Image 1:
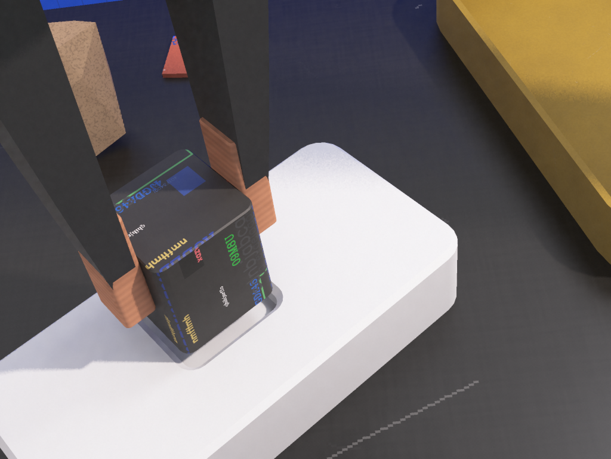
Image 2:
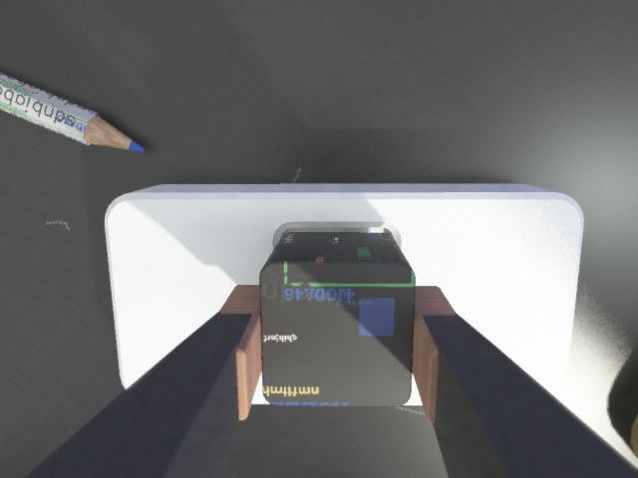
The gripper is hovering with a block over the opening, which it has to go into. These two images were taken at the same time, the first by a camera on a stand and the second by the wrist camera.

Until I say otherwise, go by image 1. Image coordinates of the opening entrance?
(202, 299)
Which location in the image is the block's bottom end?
(199, 291)
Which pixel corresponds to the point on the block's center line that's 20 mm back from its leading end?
(184, 246)
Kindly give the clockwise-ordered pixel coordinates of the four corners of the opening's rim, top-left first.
(124, 300), (212, 237), (281, 298), (190, 368)
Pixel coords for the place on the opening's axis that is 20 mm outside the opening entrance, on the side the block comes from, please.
(188, 256)
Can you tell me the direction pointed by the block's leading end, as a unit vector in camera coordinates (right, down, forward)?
[0.13, 0.65, 0.75]
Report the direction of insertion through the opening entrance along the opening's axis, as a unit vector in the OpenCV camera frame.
[0.11, 0.64, 0.76]
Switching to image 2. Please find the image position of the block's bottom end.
(337, 287)
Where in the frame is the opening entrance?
(336, 283)
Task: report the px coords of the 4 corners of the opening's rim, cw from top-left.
(279, 228), (394, 228), (391, 336), (282, 336)
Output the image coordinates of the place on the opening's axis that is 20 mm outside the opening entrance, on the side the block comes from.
(336, 307)
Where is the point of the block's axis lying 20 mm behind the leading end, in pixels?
(336, 311)
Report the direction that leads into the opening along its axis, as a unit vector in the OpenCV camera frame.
[0.02, -0.21, 0.98]
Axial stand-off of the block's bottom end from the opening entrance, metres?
0.0039 m
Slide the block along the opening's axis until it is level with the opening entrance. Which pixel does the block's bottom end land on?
(337, 283)
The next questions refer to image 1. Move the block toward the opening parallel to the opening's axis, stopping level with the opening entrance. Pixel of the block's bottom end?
(202, 299)
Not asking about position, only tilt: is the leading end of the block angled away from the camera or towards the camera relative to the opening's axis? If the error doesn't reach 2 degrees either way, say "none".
none
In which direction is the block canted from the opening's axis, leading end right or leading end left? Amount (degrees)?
0.5 degrees right
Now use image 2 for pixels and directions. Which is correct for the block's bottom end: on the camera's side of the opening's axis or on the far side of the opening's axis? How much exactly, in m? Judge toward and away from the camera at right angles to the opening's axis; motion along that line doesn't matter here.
0.0001 m to the camera's side
